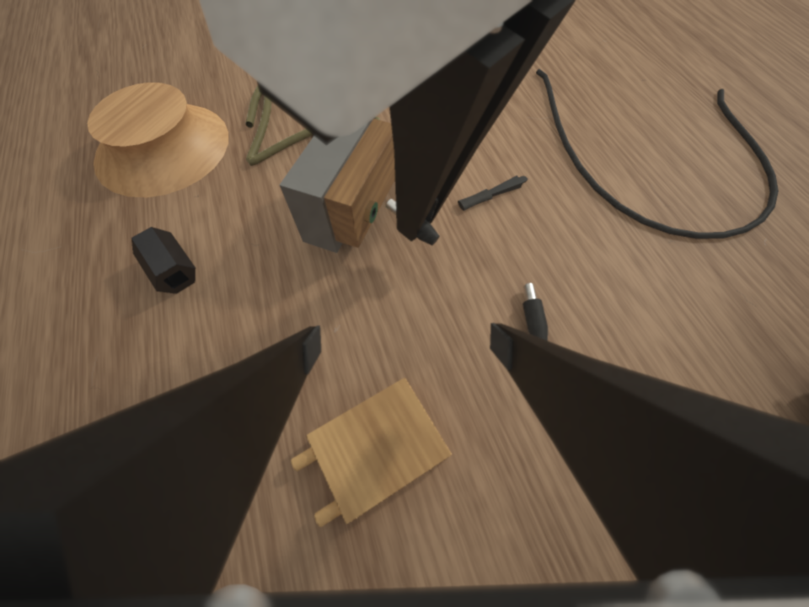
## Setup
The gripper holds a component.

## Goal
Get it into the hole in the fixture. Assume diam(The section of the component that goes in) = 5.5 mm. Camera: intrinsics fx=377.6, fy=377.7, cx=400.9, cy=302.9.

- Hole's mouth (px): (373, 212)
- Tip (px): (387, 202)
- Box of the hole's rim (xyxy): [371, 207, 375, 218]
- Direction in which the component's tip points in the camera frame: [-0.75, -0.64, 0.15]
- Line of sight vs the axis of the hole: 72 degrees
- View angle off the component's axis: 70 degrees
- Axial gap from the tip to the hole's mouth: 6.8 mm
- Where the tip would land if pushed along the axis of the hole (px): (376, 198)
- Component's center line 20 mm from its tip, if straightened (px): (423, 212)

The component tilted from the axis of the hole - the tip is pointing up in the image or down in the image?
Up

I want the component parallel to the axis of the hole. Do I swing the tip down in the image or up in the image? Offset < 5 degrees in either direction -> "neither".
Down

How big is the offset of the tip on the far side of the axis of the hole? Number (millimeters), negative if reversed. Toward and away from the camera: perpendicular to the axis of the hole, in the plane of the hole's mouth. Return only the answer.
-2.3
